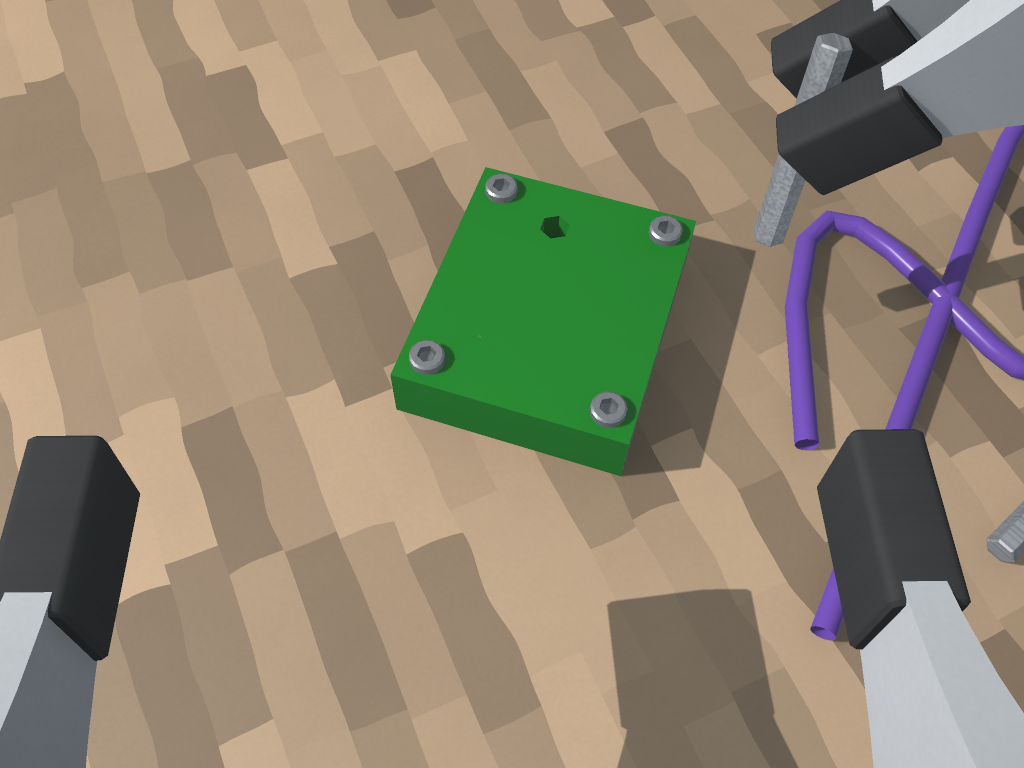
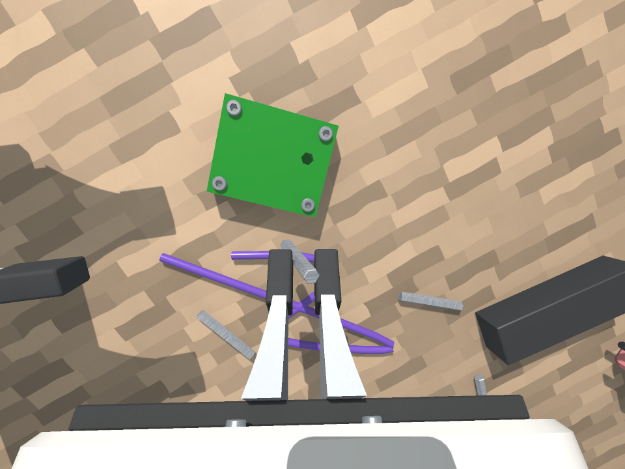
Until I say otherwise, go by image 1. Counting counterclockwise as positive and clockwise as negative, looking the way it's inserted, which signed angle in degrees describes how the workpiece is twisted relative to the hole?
14°
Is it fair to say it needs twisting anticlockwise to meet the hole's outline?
No
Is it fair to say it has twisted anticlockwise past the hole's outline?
Yes
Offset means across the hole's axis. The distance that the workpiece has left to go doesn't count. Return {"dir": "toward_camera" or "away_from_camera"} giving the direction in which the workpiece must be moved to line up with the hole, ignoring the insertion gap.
{"dir": "away_from_camera"}
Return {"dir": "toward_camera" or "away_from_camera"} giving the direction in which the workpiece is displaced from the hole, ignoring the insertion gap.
{"dir": "toward_camera"}
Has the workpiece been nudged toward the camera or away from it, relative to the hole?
Toward it
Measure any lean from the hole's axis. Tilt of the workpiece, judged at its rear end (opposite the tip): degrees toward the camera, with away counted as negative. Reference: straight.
-12°
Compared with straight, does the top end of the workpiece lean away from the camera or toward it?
away
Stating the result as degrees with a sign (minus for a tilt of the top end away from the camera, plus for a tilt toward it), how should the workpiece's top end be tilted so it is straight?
+12°
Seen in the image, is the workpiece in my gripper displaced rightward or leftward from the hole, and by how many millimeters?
Rightward, 41.9 mm
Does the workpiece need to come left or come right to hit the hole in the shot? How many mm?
Left, 41.9 mm
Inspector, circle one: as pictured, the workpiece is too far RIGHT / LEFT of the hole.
Right
